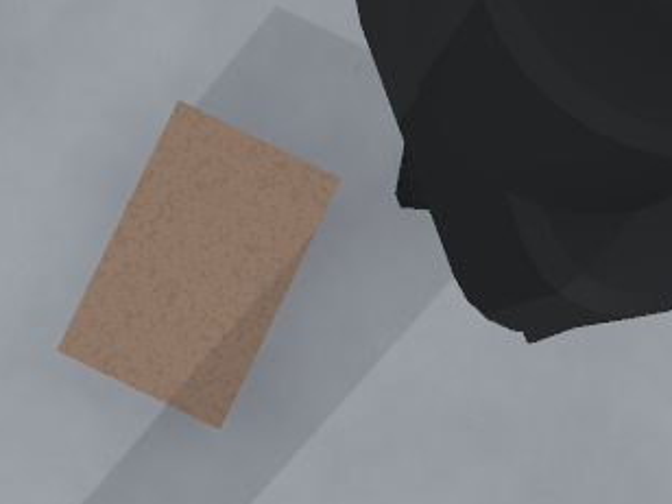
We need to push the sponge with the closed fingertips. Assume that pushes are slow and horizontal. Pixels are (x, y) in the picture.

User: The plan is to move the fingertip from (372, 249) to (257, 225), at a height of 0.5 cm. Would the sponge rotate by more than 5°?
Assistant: Yes
